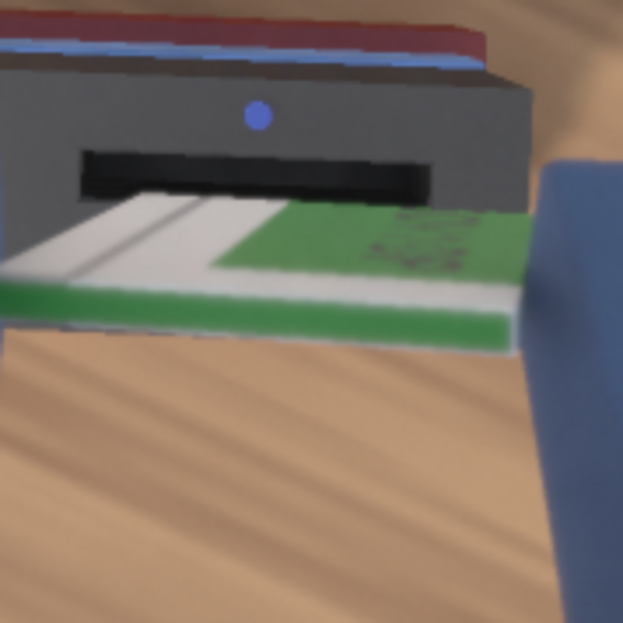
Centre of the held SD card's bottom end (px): x=335, y=220
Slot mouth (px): x=255, y=181
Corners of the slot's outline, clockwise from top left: x=81, y=151, x=431, y=164, x=429, y=211, x=80, y=198
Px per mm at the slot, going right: 13.8
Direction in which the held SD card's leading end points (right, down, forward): [0.22, 0.02, 0.98]
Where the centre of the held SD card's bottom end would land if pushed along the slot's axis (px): x=313, y=178
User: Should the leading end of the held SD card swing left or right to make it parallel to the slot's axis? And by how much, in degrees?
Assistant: 11.6° left
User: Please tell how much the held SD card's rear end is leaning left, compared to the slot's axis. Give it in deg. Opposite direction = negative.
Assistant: 11.6
